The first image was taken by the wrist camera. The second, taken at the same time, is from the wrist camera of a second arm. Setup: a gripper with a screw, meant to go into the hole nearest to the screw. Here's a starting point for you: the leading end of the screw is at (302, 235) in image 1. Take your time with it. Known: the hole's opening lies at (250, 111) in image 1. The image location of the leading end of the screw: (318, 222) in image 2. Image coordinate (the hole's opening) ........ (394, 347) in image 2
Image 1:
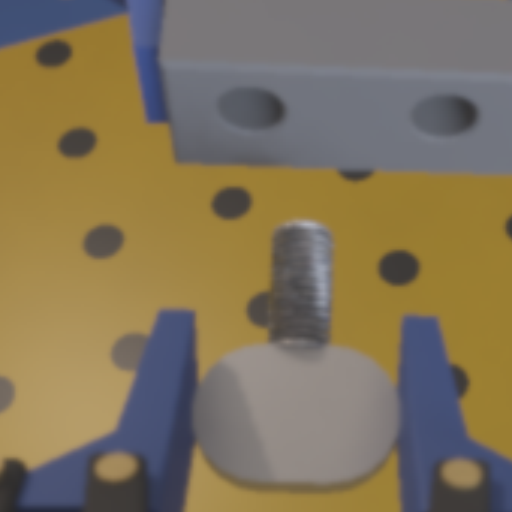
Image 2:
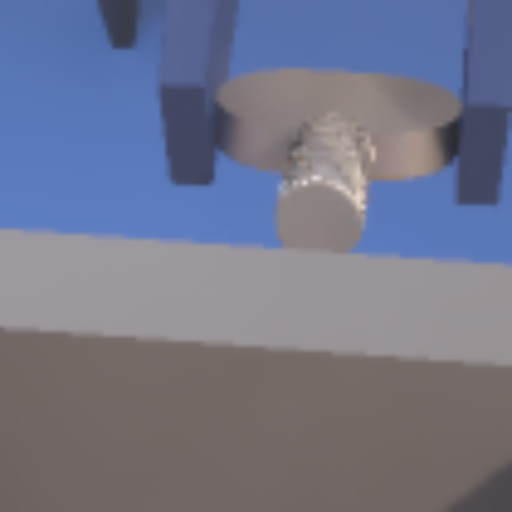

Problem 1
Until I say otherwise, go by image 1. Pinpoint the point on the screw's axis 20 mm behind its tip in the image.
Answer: (299, 352)
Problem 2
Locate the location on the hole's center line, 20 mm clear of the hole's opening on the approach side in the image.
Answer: (244, 209)
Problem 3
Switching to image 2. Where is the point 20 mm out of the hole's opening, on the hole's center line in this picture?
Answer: (403, 243)
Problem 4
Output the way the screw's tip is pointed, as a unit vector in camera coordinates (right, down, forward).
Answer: [-0.10, 0.46, -0.88]
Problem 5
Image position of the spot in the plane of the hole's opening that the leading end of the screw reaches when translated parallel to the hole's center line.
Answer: (297, 343)
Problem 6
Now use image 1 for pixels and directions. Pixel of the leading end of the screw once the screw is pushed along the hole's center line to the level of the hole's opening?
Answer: (306, 115)
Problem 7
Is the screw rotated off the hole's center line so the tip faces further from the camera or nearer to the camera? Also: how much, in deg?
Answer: Nearer, 6°
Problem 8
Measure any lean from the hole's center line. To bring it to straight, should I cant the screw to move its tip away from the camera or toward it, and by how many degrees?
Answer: Tip away from the camera, 6°
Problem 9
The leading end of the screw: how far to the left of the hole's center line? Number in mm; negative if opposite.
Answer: -9
